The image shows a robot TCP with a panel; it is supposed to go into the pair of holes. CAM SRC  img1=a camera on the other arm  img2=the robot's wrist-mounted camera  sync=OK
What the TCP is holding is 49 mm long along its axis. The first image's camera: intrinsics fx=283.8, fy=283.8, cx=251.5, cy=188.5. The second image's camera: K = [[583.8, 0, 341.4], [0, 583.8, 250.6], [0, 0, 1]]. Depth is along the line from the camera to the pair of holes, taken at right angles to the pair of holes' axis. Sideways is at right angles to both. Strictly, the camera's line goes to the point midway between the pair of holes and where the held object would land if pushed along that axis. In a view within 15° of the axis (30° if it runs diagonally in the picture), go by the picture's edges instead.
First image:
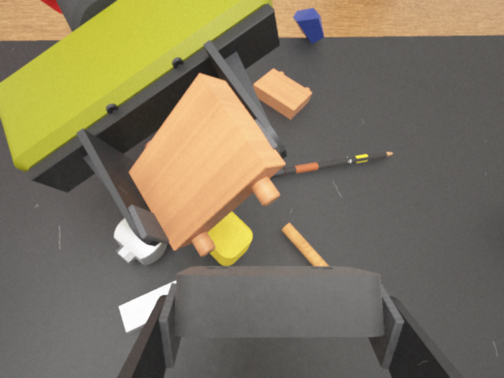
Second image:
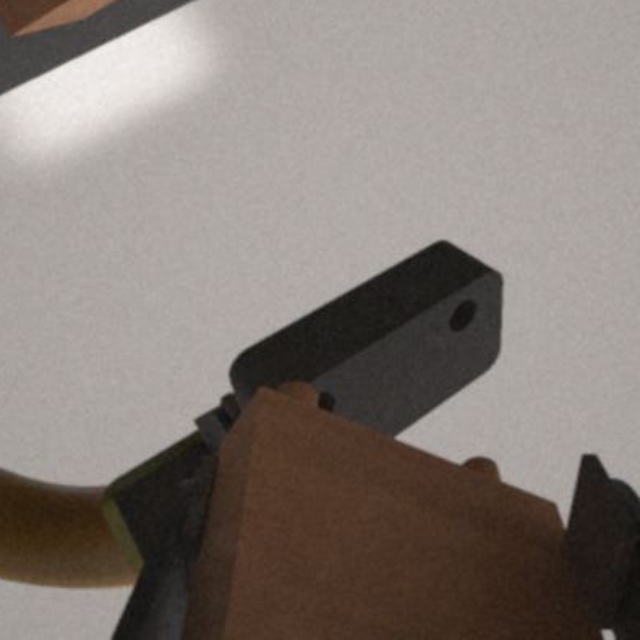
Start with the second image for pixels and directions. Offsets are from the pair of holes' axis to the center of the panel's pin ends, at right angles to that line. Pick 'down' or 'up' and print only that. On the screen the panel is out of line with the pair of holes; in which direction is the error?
down
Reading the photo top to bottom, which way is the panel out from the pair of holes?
Toward the bottom
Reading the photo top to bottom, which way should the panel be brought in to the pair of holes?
Toward the top
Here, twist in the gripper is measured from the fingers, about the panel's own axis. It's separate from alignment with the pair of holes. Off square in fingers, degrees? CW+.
+29.8°
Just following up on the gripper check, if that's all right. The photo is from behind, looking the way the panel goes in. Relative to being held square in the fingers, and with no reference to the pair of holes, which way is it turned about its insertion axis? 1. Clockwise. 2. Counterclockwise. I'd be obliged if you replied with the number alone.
1
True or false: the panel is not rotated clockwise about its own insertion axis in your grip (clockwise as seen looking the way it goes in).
False
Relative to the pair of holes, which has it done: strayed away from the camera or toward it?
toward
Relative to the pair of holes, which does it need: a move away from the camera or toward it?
away
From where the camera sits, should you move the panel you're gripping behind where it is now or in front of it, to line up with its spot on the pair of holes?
Behind
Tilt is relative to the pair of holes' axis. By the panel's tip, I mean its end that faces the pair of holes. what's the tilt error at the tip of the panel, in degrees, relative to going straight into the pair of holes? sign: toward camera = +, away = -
-19.5°
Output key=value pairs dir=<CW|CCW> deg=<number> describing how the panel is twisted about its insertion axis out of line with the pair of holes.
dir=CW deg=39.5
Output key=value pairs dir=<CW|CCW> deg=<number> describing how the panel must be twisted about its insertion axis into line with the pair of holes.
dir=CCW deg=39.5
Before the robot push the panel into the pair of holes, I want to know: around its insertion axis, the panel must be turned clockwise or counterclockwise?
Counterclockwise
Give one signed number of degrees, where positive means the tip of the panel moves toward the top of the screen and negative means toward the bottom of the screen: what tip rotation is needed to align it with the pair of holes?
-28.2
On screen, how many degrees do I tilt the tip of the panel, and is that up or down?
28.2°, down
